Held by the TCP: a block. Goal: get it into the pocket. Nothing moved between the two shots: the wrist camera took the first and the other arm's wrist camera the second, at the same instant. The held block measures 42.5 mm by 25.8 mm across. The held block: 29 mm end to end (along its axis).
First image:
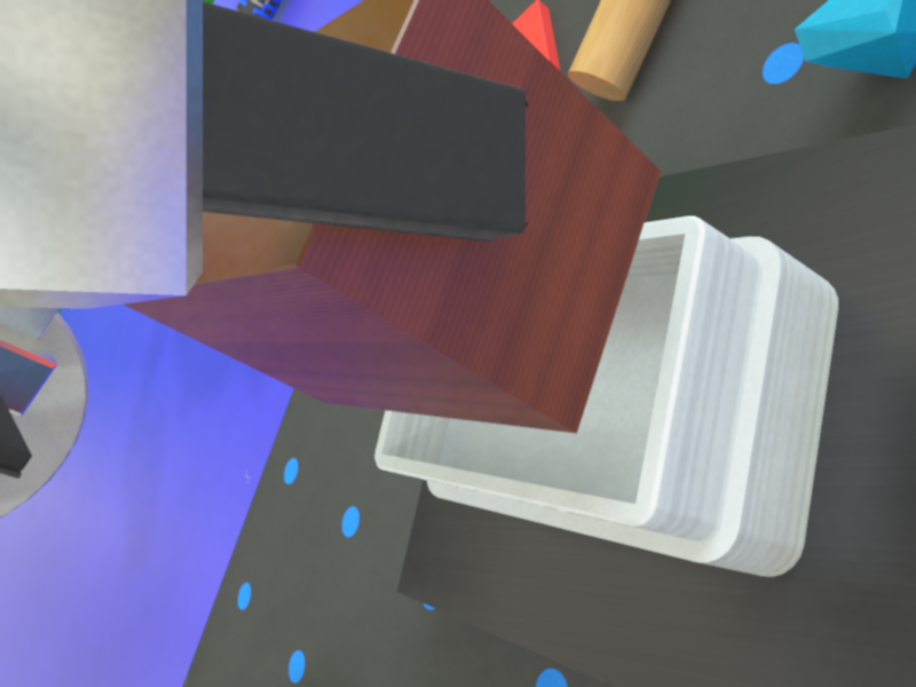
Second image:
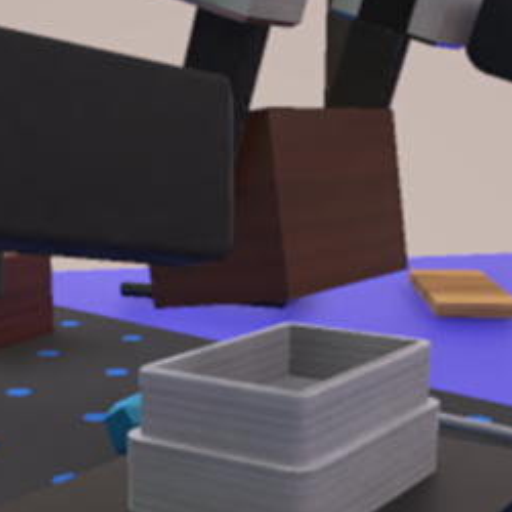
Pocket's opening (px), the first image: [509, 361]
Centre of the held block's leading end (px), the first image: [468, 305]
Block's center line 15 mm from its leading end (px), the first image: [361, 235]
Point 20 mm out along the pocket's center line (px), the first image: [371, 308]
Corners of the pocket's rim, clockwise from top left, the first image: [427, 267], [685, 233], [635, 504], [381, 453]
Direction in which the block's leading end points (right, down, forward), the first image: [0.70, 0.43, 0.56]
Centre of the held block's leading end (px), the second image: [288, 288]
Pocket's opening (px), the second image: [293, 353]
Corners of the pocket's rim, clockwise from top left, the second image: [151, 367], [290, 324], [420, 341], [298, 391]
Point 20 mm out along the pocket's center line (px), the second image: [296, 235]
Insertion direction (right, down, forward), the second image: [-0.01, 0.97, 0.26]
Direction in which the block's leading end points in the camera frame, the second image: [0.12, 0.98, 0.17]
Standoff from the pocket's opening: 10 mm
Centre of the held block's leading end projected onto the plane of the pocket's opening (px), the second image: [286, 347]
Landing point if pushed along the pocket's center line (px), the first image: [534, 334]

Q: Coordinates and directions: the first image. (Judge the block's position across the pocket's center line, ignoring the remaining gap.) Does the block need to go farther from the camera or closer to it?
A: Farther from the camera, by 2 mm.

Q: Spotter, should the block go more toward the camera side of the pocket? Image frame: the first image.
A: No

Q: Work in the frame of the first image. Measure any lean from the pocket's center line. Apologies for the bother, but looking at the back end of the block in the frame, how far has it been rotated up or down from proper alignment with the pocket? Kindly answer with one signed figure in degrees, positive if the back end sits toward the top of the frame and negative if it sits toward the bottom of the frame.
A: +8.9°
